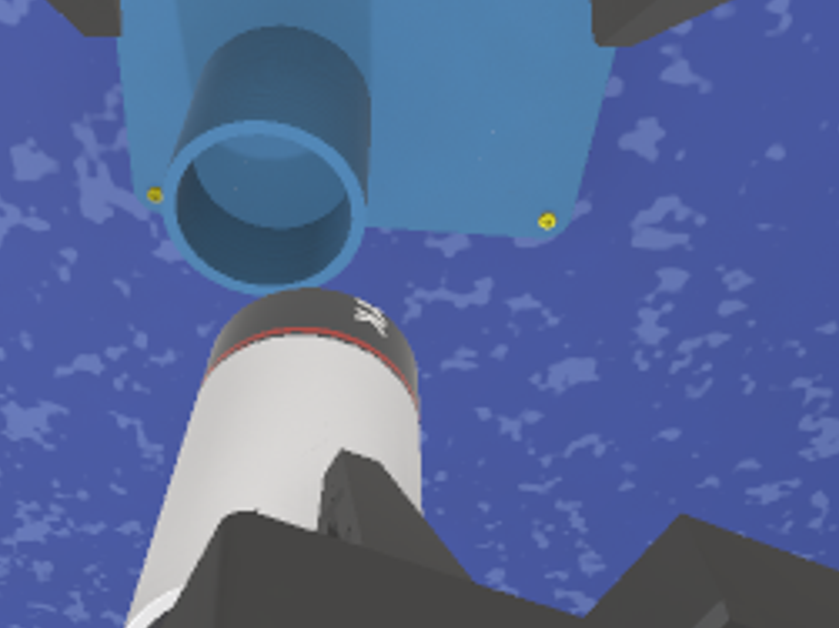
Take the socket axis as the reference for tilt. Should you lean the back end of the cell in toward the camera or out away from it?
away

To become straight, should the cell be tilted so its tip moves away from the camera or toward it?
It should be tilted so its tip moves toward the camera.

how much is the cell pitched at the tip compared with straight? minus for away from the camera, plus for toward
-10.5°

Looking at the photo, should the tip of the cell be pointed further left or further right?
It should be pointed further left.

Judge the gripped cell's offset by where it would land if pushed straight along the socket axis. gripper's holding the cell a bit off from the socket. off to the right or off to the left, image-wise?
to the right
